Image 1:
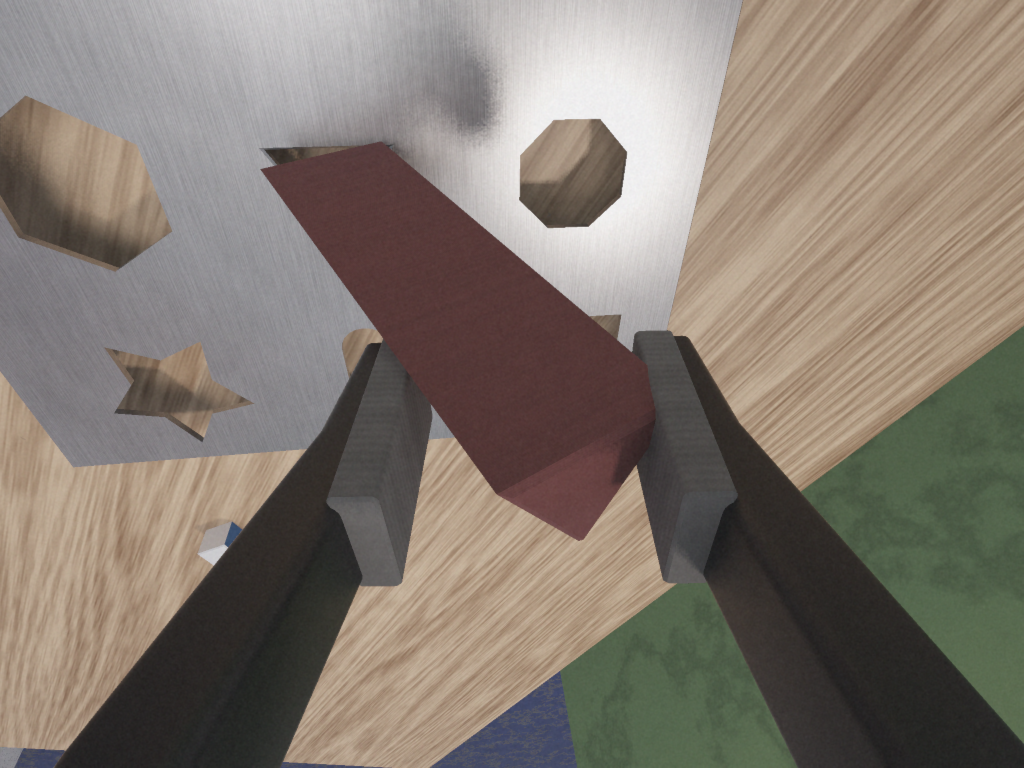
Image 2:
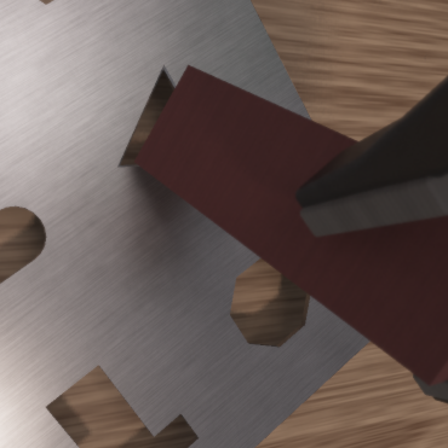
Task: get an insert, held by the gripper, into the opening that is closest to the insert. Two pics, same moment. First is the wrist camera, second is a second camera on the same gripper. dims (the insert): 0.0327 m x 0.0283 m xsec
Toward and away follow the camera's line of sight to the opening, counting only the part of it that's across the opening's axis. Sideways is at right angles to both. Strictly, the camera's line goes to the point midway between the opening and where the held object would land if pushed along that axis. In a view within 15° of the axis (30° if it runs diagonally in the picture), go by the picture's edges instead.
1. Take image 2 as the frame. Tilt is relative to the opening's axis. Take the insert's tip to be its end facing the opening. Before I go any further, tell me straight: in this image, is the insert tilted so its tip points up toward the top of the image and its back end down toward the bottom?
Yes
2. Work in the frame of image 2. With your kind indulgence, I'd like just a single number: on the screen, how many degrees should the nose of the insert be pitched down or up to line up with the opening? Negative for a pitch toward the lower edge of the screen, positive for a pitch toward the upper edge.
-26.4°
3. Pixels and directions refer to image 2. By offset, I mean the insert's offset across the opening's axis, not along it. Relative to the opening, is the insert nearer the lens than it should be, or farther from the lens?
Farther
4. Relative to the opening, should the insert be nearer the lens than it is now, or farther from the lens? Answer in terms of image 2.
Nearer
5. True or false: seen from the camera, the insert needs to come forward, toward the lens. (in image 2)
True
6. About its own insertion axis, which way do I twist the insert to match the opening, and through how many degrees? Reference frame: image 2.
Clockwise, through 2.4 degrees.
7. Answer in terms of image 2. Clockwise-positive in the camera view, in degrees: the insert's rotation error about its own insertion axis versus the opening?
-2.4°
